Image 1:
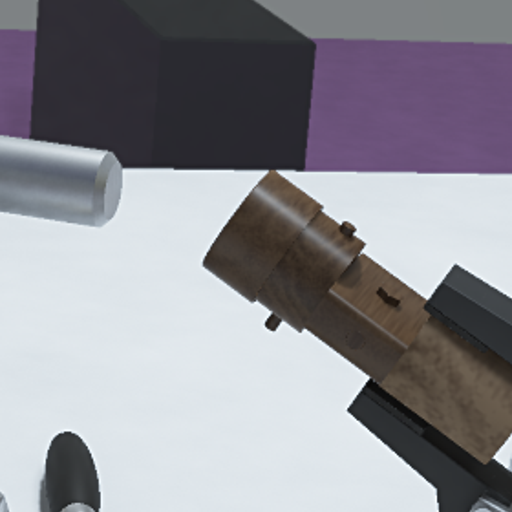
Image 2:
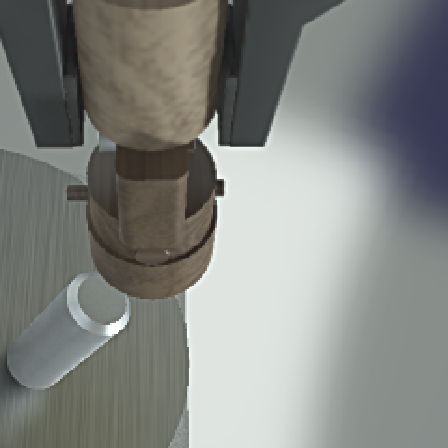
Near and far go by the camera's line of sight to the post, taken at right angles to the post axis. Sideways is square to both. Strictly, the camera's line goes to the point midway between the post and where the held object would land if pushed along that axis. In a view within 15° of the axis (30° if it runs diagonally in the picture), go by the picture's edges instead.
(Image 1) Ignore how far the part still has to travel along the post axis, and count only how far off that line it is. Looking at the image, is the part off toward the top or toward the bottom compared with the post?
It's off toward the bottom of the image.
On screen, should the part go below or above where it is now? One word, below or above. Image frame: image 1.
above
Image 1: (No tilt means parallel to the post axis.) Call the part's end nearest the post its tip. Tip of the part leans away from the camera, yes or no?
No
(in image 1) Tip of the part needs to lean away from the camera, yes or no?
Yes
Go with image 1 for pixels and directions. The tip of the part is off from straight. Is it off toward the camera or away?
toward
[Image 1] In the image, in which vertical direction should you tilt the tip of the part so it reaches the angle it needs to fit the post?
Down
